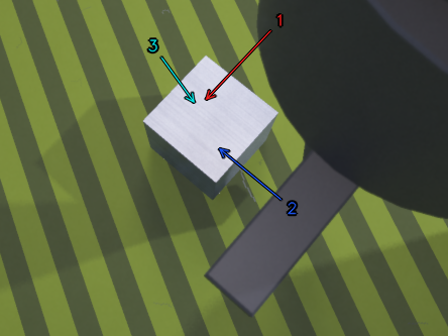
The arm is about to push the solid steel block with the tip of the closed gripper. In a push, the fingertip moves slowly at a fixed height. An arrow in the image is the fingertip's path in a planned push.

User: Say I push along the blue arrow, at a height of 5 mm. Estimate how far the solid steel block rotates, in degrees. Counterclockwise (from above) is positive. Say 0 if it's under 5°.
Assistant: 0
